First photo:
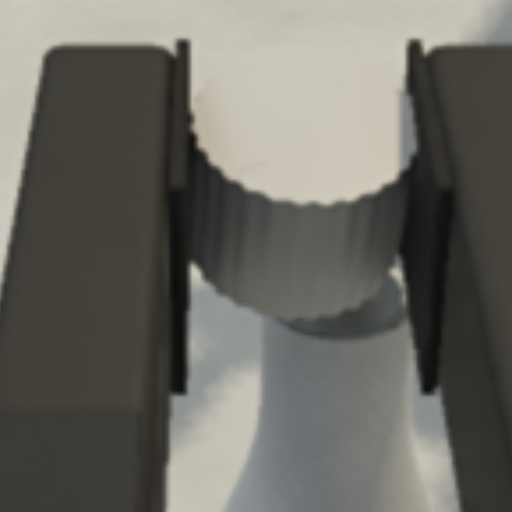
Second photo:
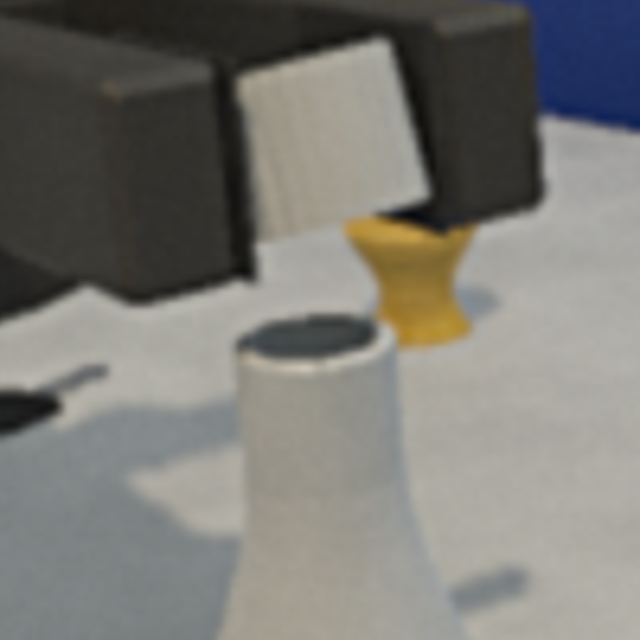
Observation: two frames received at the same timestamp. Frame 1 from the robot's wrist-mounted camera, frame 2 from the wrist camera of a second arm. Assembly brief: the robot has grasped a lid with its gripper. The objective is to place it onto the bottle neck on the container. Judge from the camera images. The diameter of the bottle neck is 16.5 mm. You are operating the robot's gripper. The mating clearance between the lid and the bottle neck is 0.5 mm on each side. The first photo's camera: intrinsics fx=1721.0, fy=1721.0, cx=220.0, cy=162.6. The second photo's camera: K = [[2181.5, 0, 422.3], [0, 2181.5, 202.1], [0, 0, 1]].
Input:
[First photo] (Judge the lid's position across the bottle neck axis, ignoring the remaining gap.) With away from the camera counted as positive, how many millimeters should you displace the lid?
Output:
5.5 mm
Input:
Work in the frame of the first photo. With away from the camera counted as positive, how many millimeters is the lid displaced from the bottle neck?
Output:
-5.5 mm
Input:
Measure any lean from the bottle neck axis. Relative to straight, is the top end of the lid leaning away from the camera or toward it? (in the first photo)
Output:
It leans 16 degrees toward the camera.
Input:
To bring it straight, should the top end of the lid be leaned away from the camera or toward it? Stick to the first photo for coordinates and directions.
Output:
Lean it 16 degrees away from the camera.
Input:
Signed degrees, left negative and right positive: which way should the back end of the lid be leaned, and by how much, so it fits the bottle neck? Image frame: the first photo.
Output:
-4°
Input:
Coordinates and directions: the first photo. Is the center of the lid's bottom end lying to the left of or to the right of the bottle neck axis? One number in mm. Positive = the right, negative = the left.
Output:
-5.1
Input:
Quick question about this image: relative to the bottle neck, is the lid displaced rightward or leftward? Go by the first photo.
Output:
It's displaced leftward.
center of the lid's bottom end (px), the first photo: (291, 237)
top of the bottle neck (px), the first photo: (339, 292)
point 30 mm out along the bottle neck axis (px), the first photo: (349, 34)
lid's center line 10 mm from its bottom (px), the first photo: (300, 167)
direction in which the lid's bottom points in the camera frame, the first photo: [-0.05, 0.70, 0.71]
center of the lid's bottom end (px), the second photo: (327, 222)
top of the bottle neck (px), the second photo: (314, 339)
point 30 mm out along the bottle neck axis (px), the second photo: (288, 45)
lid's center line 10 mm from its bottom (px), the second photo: (301, 127)
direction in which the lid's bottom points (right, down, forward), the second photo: [0.26, 0.96, 0.05]
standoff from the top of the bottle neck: 10.1 mm
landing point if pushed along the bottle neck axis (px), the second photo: (335, 315)
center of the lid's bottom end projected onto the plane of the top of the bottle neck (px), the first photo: (289, 320)
